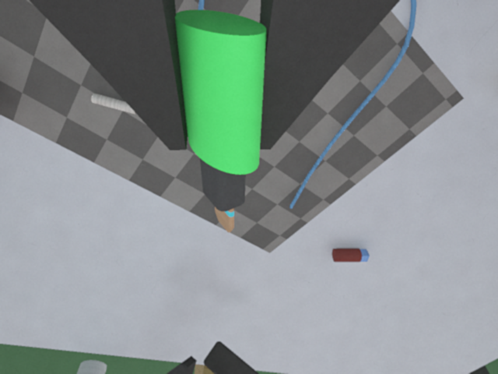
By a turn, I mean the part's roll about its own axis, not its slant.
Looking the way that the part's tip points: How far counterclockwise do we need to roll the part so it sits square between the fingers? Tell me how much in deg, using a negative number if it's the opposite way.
-29
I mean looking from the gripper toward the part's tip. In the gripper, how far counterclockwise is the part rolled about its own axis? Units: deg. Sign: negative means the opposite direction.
29
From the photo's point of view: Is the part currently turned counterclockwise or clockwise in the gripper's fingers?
counterclockwise
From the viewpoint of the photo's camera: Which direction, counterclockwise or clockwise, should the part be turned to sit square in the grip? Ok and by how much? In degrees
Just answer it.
29 degrees clockwise
